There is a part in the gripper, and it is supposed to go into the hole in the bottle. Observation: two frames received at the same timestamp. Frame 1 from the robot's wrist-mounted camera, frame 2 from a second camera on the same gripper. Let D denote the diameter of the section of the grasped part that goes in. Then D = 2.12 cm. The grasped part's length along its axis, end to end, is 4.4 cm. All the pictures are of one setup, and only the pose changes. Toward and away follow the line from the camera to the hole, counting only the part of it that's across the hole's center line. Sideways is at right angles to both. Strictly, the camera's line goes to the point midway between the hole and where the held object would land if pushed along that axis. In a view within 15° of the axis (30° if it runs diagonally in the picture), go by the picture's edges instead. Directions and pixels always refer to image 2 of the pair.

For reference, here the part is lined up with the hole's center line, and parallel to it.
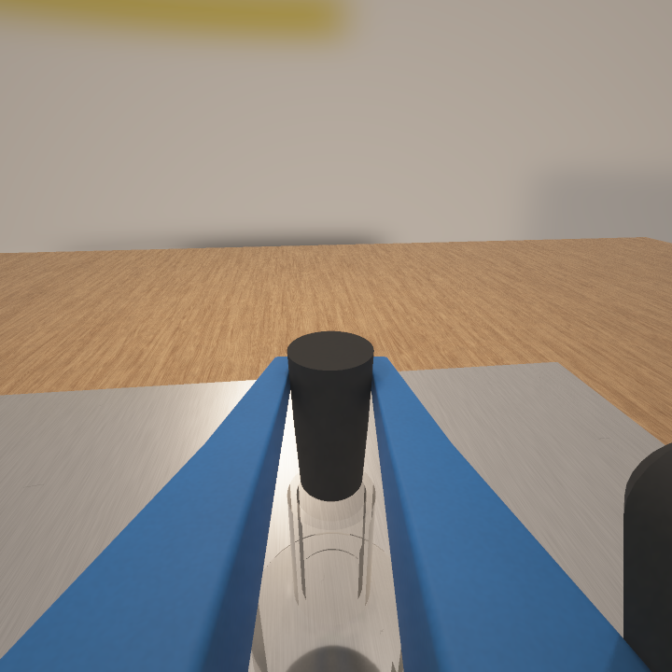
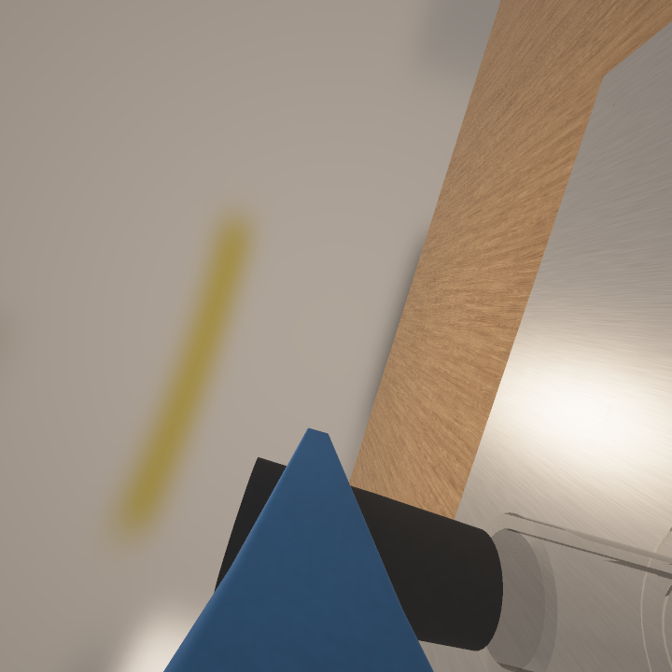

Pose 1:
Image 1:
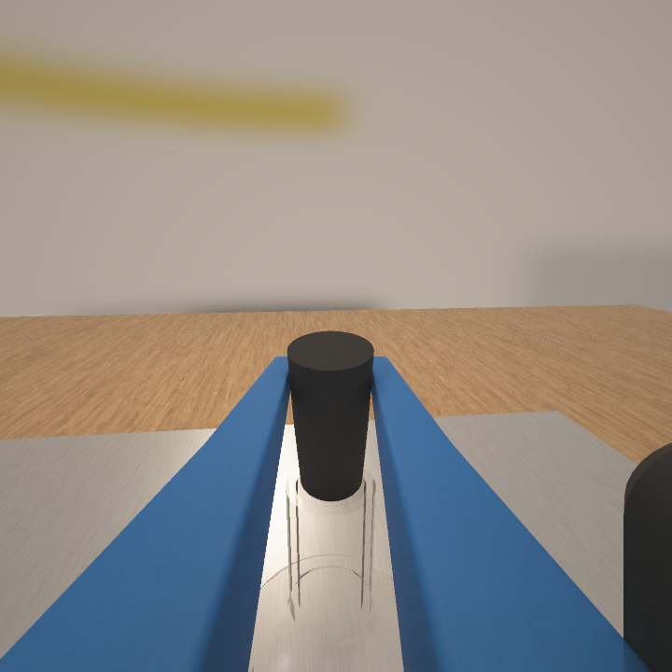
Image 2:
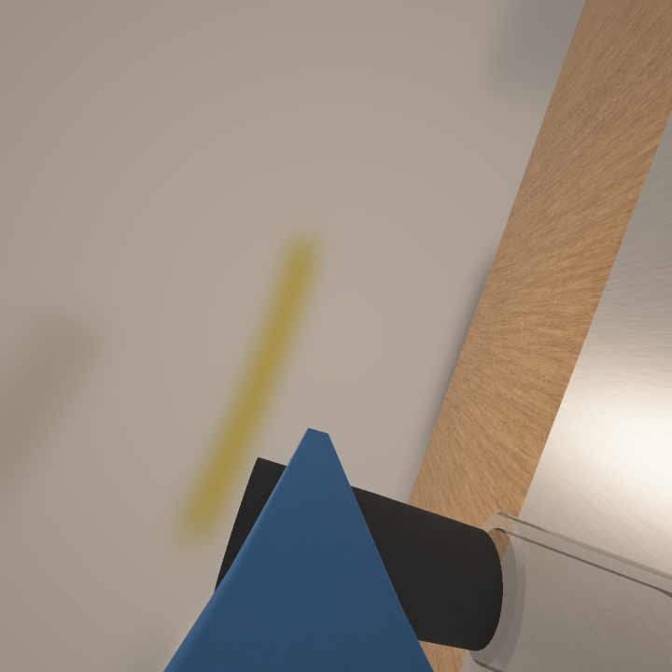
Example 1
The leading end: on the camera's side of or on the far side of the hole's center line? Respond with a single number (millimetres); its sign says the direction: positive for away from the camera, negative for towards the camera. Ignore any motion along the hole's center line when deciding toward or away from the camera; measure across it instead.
-0.1
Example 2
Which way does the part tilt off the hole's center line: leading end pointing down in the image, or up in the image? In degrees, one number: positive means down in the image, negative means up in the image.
-6
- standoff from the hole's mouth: 2.7 mm

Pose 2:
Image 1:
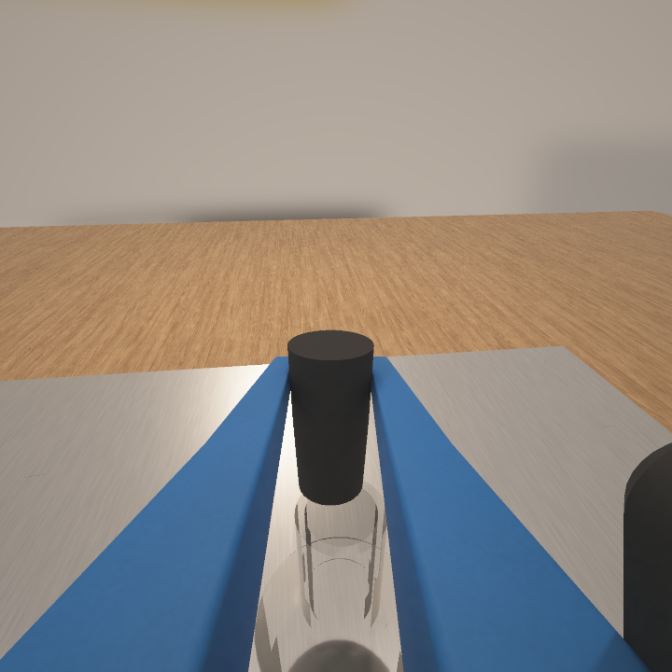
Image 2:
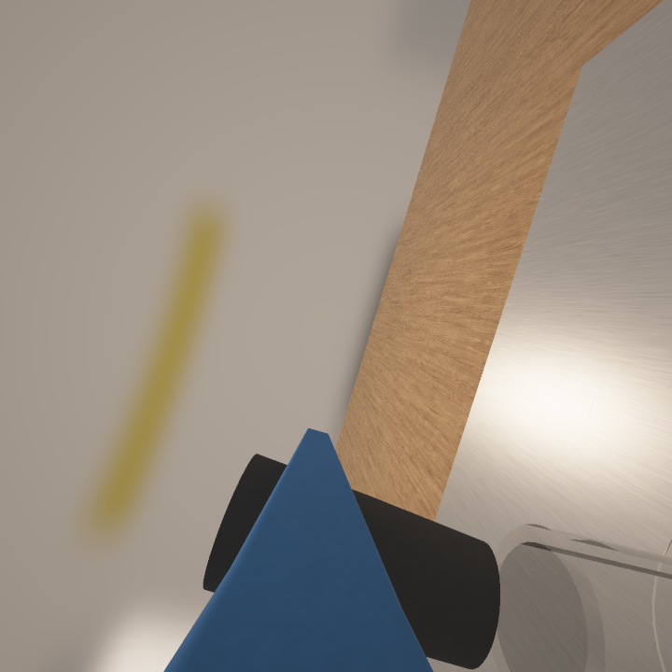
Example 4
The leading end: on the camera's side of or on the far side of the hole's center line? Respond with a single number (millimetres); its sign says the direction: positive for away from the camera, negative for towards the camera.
5.3
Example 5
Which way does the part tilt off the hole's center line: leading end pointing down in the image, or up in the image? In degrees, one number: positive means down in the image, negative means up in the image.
6
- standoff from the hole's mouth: 7.6 mm

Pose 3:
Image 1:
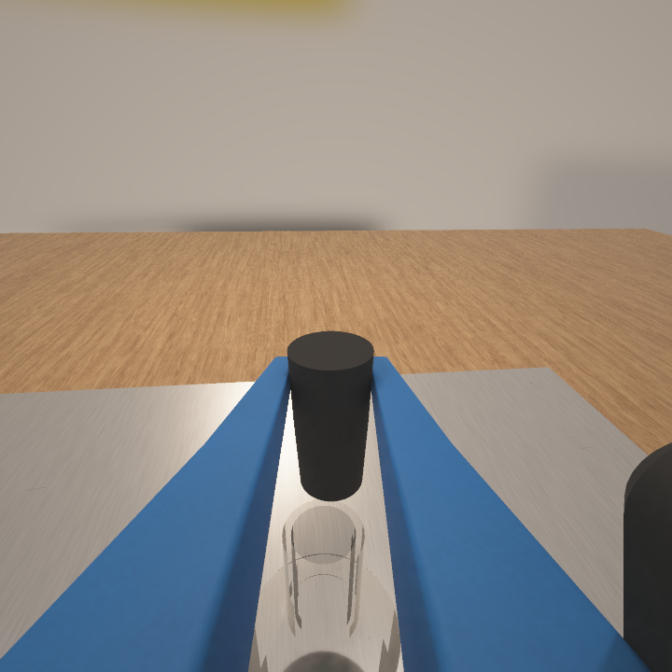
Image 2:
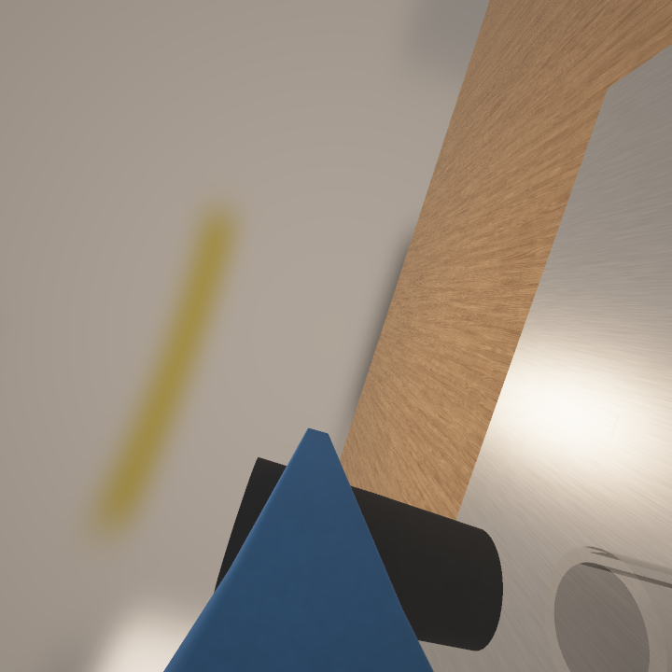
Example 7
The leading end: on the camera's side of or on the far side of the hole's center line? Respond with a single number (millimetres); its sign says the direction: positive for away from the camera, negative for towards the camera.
-1.3
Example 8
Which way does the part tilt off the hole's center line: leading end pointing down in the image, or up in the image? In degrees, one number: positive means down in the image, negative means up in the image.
1
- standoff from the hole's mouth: 25.8 mm

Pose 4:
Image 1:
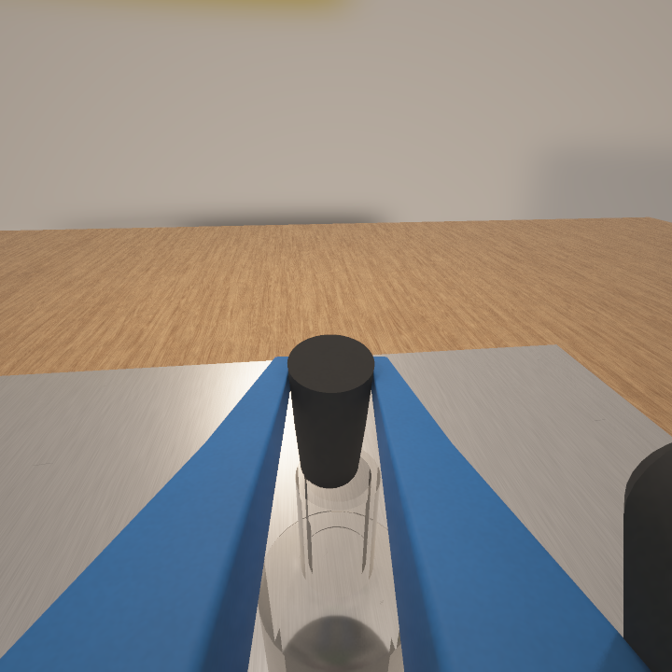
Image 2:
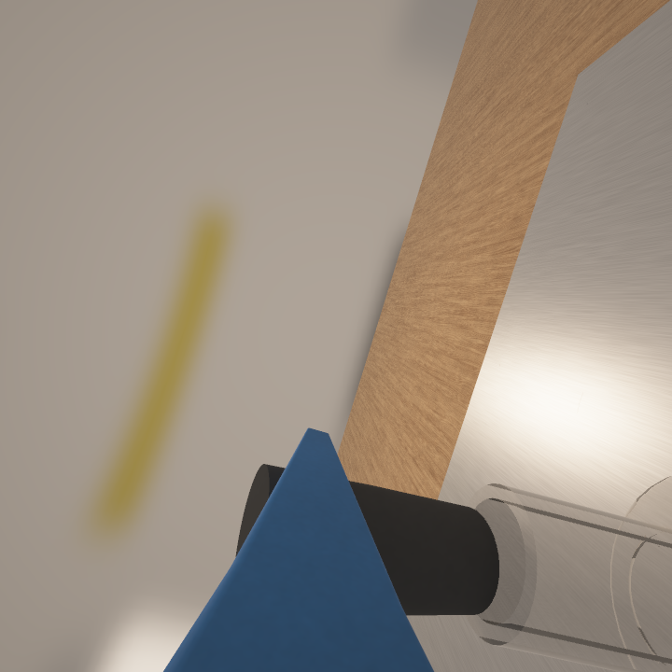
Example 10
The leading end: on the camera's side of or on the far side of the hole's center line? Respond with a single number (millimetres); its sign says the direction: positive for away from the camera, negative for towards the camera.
3.2
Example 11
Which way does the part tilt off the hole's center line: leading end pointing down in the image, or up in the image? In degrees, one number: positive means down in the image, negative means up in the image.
-5
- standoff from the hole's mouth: 3.3 mm

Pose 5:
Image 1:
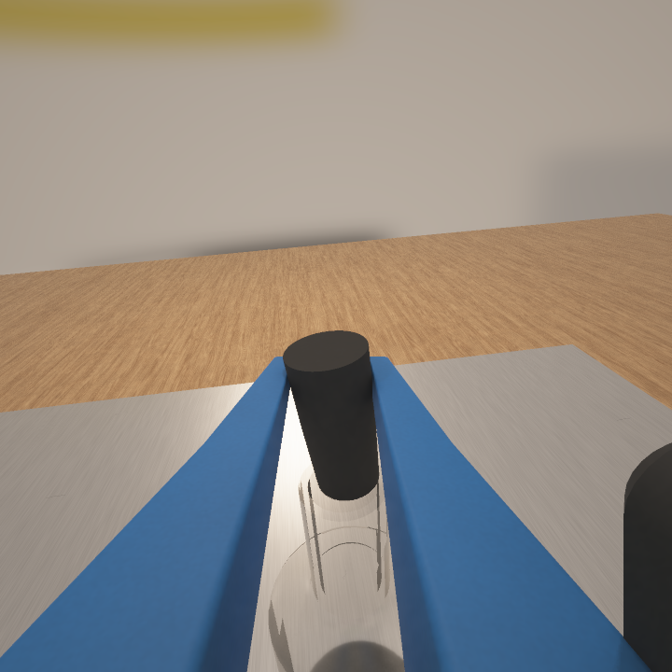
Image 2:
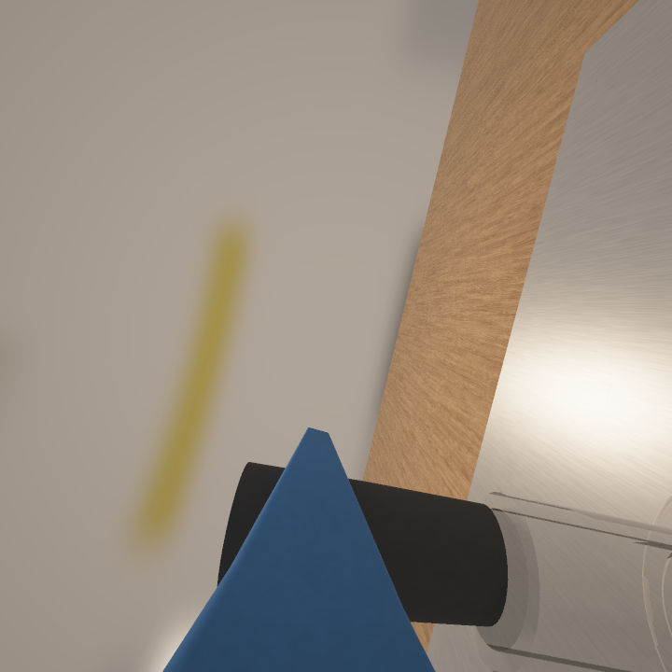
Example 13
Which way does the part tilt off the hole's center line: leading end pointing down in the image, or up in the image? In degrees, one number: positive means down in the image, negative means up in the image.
-3
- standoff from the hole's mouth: 2.3 mm
